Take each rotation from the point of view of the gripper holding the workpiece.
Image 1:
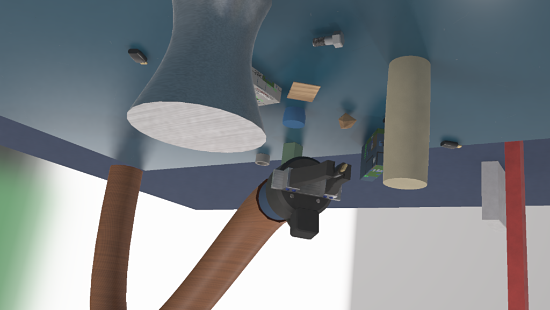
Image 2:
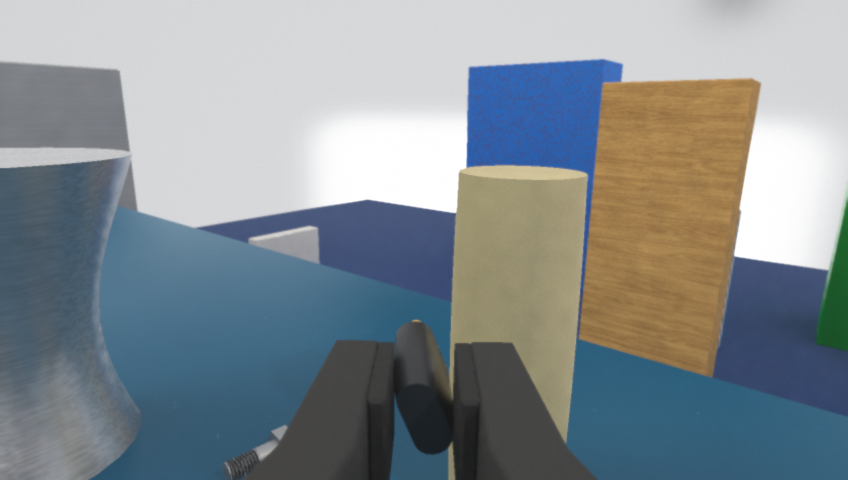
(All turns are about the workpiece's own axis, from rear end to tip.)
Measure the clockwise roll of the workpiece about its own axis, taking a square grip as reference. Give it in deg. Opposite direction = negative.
-21

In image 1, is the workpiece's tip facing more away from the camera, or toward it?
Toward
